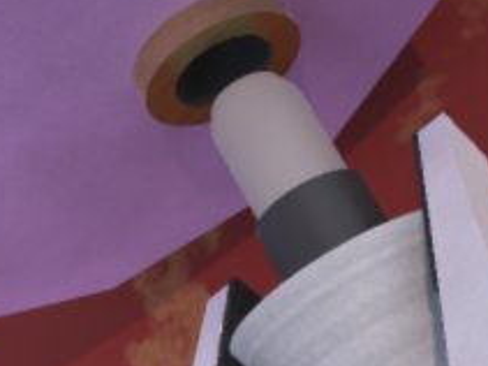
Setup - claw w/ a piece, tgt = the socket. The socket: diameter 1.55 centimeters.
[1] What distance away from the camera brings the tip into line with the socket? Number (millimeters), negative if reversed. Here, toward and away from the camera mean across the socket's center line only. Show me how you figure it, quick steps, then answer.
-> Tip at x=246, y=96, socket at x=225, y=72
Gap along the axis ≈ 4.5 mm
Pushed straight in, it lands at x=233, y=74
Its miss has a component of 5.7 px away from the camera
Scale that way ≈ 3.33 px/mm
Offset = 5.7 / 3.33 = 1.7 mm
Answer: -1.7
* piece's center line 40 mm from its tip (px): x=375, y=319
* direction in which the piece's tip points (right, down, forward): [-0.48, -0.82, 0.31]
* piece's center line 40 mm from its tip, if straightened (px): x=375, y=319
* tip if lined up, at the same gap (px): x=238, y=95
